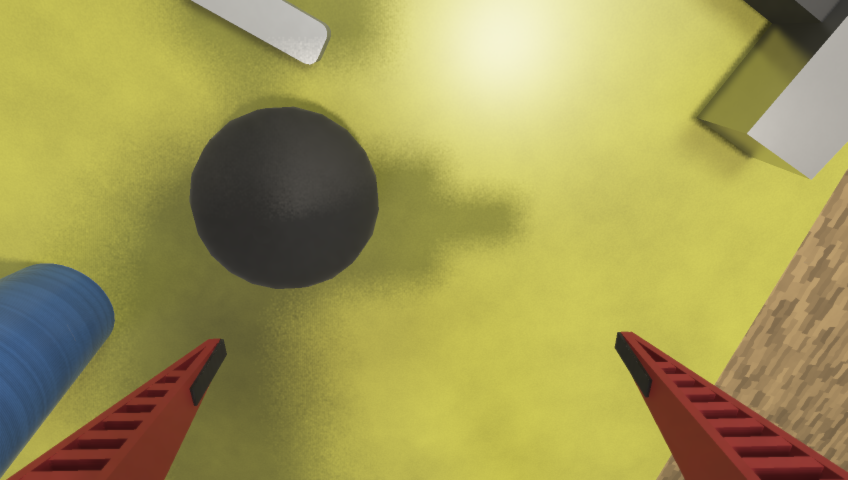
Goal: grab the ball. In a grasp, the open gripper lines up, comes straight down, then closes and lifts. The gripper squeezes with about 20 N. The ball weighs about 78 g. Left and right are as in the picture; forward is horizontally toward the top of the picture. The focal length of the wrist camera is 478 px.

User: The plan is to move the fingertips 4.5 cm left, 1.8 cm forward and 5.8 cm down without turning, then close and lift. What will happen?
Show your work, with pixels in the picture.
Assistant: Open fingertips: [145, 197] and [424, 193]
Their height above the table: 3.9 cm
Way in: clear.
The fingers overlap it by 2.3 cm from their tips.
Width at the pads: 5.9 cm
Once gripped, the pads press on it about 10° from head-on.
Weight: about 78 g
Center of mass: [289, 199], 0.4 cm horizontally from the middle of where it's gripped
The pads can hold that.
Answer: It's held firmly, and lifts cleanly.

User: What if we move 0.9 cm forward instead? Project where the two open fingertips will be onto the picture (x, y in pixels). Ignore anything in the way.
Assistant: [219, 314] and [621, 308]

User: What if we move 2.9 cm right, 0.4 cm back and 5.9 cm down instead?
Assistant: [369, 252] and [630, 248]
